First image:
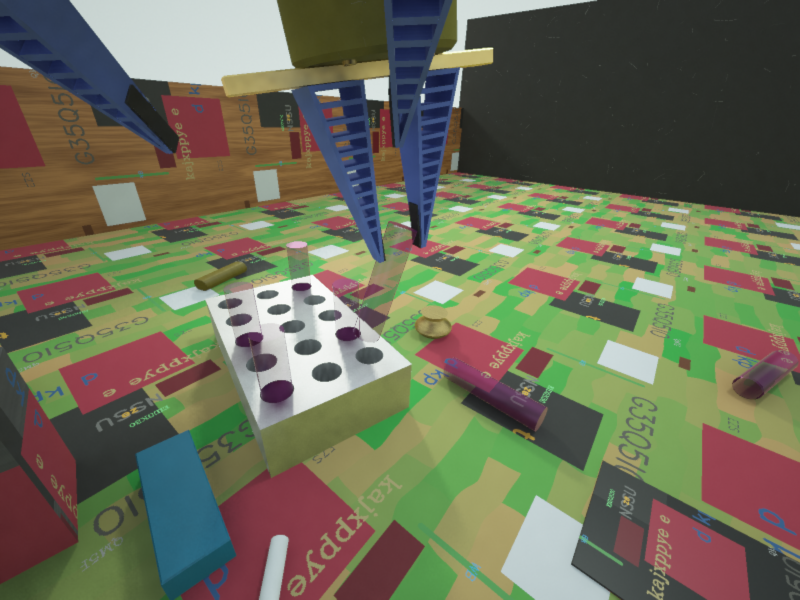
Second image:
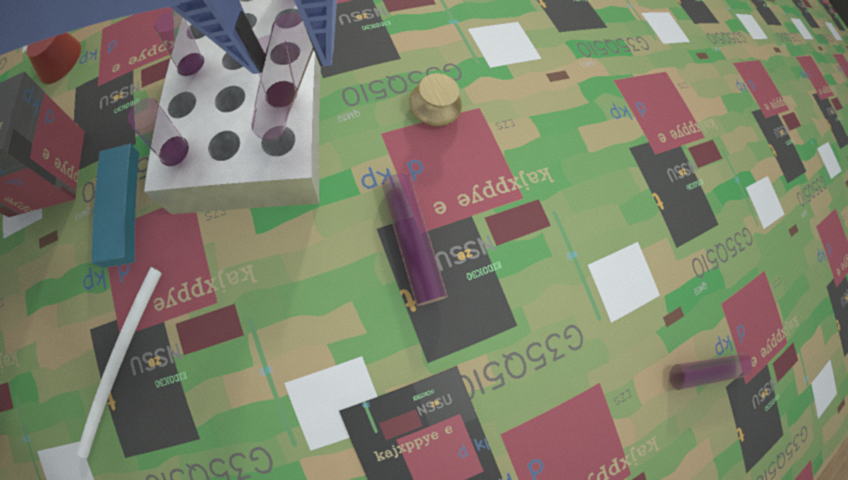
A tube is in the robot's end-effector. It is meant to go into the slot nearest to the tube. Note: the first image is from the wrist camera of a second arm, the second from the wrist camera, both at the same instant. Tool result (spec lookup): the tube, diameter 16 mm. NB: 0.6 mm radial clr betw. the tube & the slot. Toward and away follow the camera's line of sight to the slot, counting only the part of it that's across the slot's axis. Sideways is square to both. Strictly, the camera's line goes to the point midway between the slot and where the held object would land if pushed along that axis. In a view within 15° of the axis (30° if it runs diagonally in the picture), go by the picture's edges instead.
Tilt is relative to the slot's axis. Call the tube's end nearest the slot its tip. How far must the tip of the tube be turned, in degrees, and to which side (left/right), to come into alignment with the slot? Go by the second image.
16.2 degrees, right
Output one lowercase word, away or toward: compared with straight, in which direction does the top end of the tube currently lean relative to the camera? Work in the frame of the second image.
toward
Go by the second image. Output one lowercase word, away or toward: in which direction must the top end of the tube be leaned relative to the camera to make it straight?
away
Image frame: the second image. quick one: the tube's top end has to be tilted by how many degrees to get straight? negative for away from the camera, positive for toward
-9.7°
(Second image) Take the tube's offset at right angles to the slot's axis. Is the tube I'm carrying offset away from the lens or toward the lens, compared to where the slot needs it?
It's offset away from the lens.
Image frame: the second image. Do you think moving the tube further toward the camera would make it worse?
No
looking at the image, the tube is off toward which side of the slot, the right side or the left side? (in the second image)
the left side
